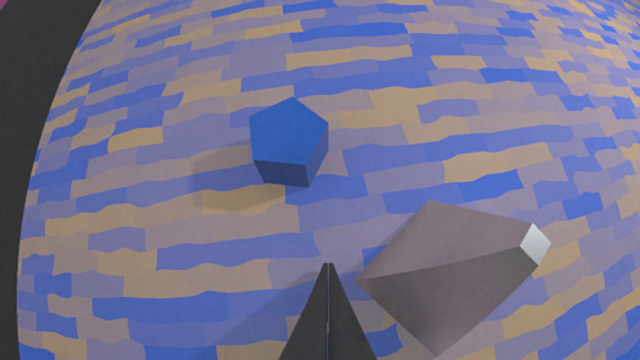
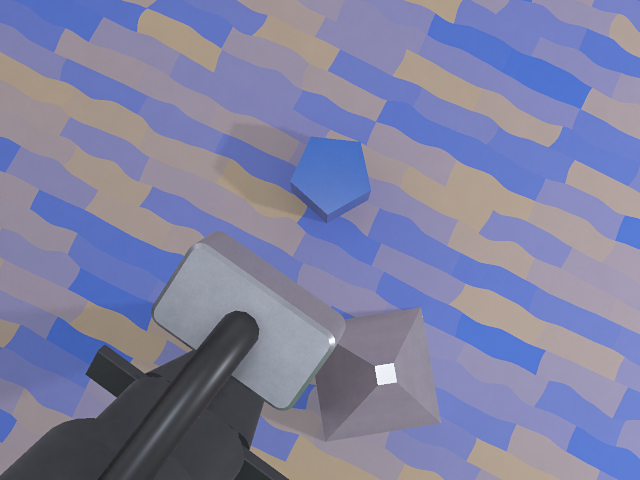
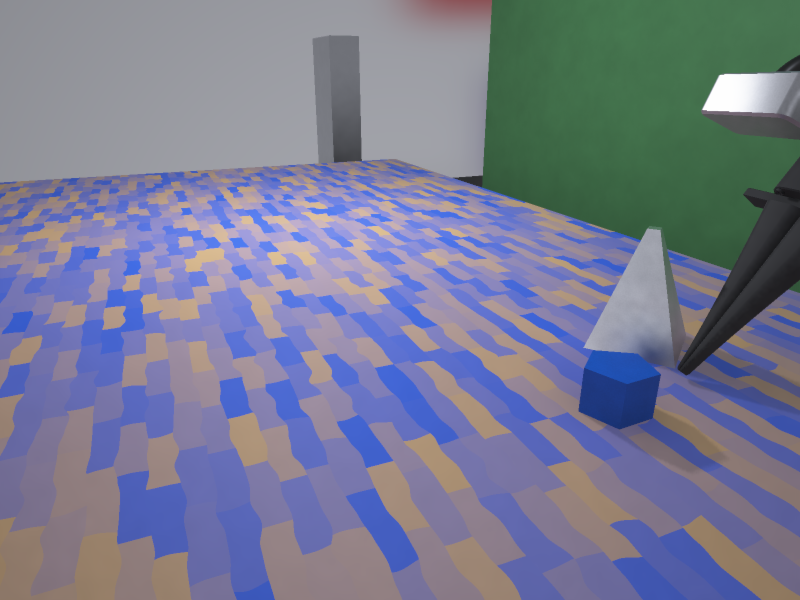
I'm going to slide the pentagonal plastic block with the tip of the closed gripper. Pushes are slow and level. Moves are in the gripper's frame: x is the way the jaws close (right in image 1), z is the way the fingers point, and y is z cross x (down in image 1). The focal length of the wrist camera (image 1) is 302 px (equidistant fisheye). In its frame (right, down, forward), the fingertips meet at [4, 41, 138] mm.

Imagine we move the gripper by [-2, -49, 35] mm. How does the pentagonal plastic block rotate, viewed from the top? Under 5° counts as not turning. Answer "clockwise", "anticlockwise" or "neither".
anticlockwise

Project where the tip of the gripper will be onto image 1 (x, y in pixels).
[324, 153]
